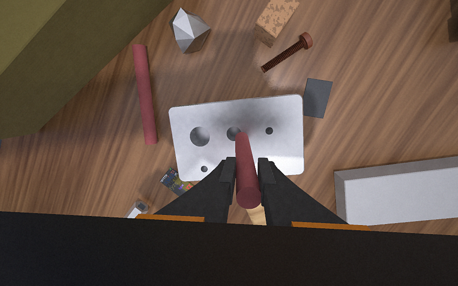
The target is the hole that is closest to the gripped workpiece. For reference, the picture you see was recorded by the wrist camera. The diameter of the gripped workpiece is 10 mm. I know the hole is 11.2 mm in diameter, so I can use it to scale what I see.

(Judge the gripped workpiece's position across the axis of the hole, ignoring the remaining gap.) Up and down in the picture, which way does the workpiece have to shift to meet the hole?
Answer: Up
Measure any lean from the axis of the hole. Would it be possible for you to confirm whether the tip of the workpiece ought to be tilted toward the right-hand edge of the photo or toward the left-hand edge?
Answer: It ought to be tilted toward the right-hand edge.
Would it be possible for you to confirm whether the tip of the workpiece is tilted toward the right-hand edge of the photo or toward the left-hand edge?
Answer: It is tilted toward the left-hand edge.
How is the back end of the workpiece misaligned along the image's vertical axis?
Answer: Tilted down
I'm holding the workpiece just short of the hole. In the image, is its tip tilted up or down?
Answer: Up
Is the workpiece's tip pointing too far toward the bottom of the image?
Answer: No
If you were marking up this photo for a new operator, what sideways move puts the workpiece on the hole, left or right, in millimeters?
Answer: Left, 6.0 mm
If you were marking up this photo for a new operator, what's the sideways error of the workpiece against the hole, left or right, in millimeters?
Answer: Right, 6.0 mm
